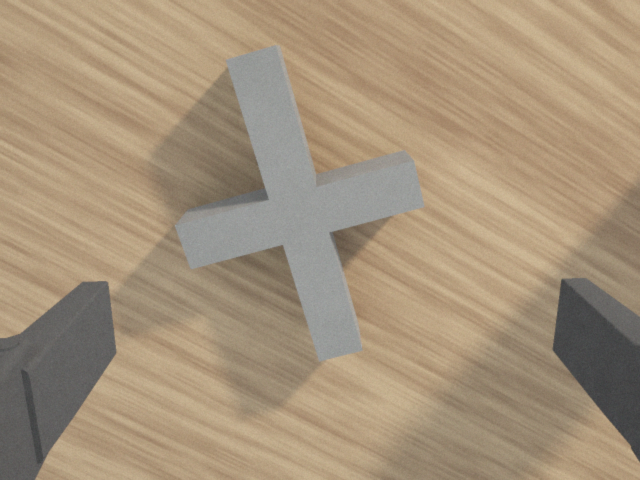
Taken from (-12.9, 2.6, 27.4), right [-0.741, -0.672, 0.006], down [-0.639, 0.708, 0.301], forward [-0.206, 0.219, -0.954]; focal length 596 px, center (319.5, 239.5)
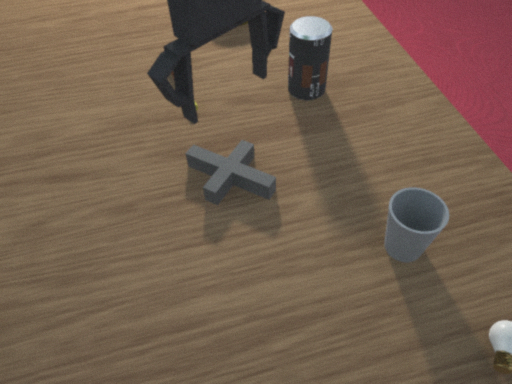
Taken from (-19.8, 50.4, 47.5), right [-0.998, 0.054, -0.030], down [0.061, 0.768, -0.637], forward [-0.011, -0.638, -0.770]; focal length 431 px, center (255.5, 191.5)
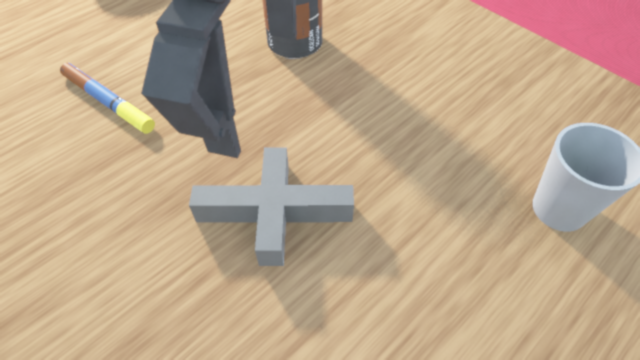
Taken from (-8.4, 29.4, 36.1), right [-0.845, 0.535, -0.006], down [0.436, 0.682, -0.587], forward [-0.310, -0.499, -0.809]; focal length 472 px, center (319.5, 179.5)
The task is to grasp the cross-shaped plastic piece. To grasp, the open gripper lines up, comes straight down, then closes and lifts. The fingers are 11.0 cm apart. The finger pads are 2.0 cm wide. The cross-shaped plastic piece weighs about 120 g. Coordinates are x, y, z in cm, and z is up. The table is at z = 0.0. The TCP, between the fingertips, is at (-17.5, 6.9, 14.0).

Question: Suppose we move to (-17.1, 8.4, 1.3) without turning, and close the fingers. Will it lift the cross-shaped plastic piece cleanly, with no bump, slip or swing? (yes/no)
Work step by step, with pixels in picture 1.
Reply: Open fingertips: (177, 217) and (419, 216)
Their height above the table: 1.3 cm
Way in: clear.
The fingers overlap it by 1.5 cm from their tips.
Width at the pads: 10.6 cm
Once gripped, the pads press on it head-on.
Weight: about 120 g
Center of mass: (300, 208), 0.6 cm horizontally from the middle of where it's gripped
The pads can hold that.
Answer: yes

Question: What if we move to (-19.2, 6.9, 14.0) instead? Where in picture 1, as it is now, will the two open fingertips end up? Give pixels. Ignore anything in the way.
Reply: (167, 359) and (601, 356)

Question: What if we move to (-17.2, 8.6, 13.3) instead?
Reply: (73, 348) and (492, 345)
